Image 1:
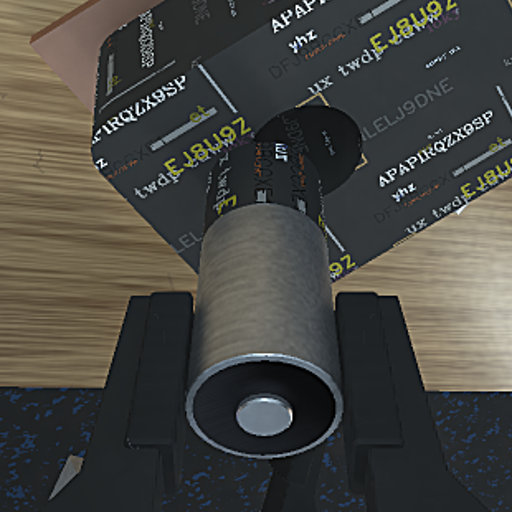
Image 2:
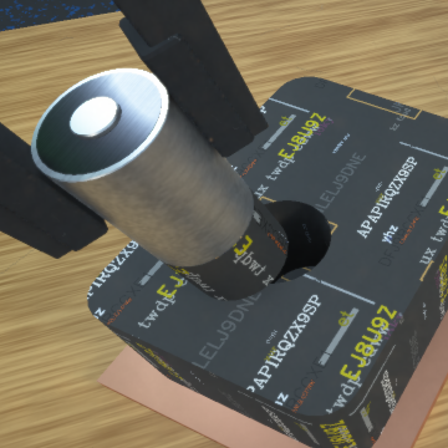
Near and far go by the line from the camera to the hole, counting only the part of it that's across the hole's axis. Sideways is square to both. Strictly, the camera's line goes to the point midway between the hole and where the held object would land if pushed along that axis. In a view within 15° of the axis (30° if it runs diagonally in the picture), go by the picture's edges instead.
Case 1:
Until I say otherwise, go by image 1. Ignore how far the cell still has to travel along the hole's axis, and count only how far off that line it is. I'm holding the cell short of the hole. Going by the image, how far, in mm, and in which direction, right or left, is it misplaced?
11.3 mm, left

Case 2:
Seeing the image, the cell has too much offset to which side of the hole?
The left

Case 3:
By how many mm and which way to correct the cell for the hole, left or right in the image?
11.3 mm right

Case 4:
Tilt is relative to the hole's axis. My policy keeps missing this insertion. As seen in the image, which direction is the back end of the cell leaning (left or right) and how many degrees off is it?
Left, 10 degrees
